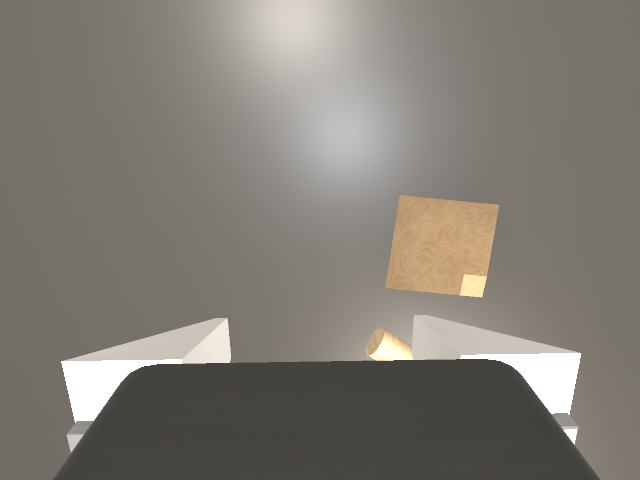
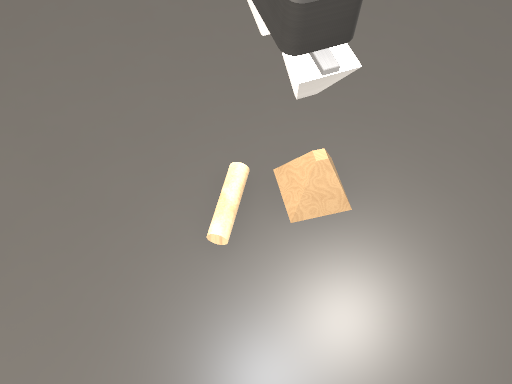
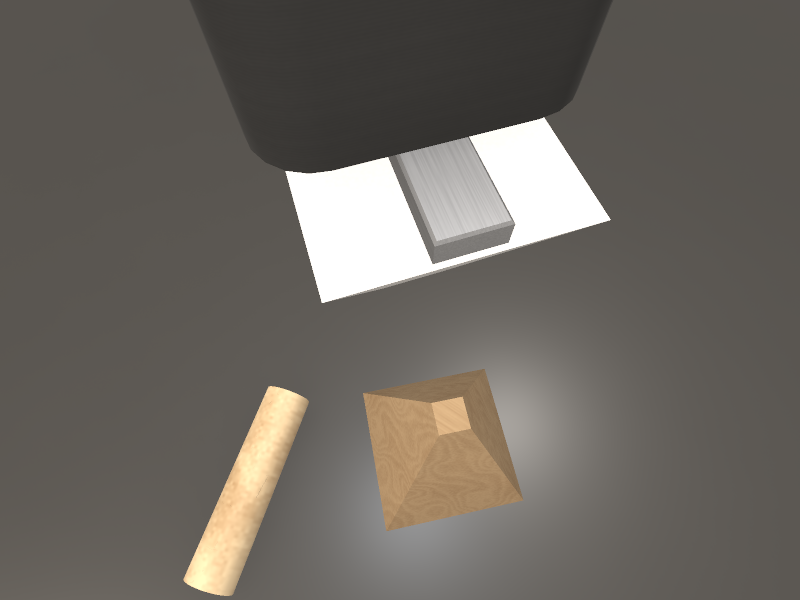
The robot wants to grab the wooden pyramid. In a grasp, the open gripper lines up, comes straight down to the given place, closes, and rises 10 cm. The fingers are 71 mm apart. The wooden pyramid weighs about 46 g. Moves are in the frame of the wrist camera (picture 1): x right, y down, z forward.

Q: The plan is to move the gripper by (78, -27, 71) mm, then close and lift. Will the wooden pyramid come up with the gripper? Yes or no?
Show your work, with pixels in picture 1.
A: Open fingertips: (397, 260) and (526, 258)
Their height above the table: 19 mm
Way in: clear.
The fingers overlap it by 37 mm from their tips.
Width at the pads: 42 mm
Once gripped, the pads press on it about 25° from head-on.
Weight: about 46 g
Center of mass: (448, 257), 1 mm horizontally from the middle of where it's gripped
The pads can hold that.
Answer: Yes
